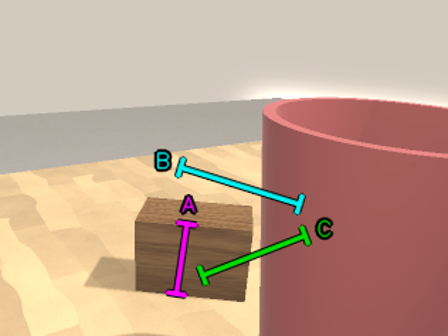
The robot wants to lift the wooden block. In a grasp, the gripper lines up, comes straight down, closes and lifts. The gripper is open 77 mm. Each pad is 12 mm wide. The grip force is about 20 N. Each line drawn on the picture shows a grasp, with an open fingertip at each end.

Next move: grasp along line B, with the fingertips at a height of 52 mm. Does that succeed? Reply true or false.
false
